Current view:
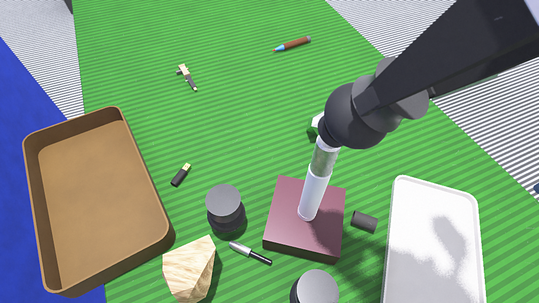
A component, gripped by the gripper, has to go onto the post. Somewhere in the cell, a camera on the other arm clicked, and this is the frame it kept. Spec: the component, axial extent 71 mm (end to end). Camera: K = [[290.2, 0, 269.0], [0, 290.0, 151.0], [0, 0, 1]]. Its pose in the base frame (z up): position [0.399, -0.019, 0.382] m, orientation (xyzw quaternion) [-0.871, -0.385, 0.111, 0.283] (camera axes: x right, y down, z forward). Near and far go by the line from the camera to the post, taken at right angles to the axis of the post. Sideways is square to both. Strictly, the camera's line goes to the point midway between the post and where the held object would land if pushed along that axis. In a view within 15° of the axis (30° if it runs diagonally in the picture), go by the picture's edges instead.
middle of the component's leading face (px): [332, 131]
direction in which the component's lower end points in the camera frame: [-0.40, 0.30, 0.86]
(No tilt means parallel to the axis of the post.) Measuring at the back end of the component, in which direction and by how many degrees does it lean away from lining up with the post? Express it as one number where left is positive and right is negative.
-26°
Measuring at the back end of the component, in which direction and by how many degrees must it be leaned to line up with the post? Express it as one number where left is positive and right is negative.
+26°
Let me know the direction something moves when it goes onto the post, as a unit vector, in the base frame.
[0.00, 0.00, -1.00]
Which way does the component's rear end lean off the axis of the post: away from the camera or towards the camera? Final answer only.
towards
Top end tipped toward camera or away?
toward
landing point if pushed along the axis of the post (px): [328, 143]
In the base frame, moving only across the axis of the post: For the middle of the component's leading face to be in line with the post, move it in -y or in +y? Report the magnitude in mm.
+y, 4 mm
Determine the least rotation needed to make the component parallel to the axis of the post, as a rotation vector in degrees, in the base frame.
[6, -26, 0]
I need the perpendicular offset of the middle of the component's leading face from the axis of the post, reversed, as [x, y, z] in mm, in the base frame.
[-1.9, 3.7, 0.0]
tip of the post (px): [329, 140]
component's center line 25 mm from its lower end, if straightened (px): [339, 109]
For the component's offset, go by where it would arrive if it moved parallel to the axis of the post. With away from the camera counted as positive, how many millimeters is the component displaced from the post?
-4 mm
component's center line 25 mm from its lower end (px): [352, 118]
